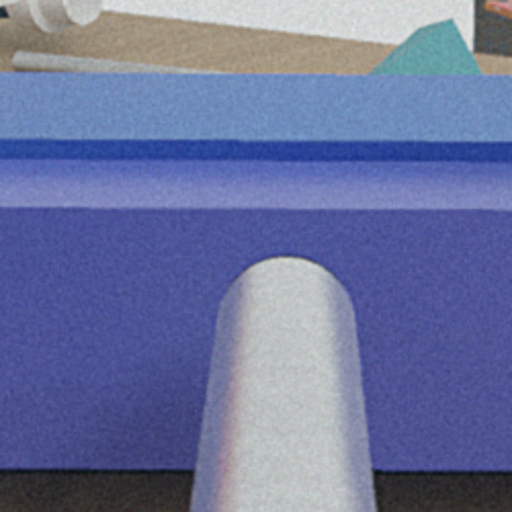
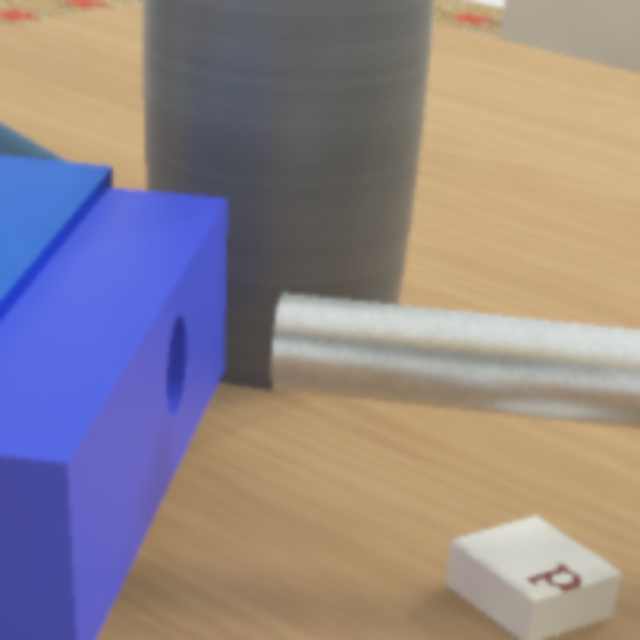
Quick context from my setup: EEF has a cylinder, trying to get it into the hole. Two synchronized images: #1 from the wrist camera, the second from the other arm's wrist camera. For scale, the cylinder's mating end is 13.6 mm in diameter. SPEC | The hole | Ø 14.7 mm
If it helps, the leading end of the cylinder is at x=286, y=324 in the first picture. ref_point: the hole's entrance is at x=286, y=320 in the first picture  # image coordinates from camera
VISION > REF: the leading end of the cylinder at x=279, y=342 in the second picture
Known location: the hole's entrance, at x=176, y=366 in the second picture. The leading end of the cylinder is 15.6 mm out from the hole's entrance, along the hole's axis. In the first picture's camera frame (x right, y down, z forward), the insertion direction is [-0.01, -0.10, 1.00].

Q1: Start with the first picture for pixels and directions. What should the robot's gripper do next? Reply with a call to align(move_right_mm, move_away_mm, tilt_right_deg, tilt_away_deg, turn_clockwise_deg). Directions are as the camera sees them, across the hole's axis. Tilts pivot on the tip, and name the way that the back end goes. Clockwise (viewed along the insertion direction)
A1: align(0.0, 5.3, 0, 0, 0)

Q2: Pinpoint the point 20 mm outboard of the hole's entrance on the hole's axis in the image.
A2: x=284, y=394

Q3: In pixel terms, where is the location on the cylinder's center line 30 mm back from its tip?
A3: x=283, y=460

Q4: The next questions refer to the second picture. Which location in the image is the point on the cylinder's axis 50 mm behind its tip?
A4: x=615, y=377

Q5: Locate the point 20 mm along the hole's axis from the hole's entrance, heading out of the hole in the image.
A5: x=305, y=380

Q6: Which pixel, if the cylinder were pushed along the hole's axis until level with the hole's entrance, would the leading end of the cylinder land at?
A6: x=176, y=331

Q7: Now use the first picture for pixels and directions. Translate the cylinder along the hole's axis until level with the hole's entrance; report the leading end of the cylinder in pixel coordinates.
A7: x=287, y=273
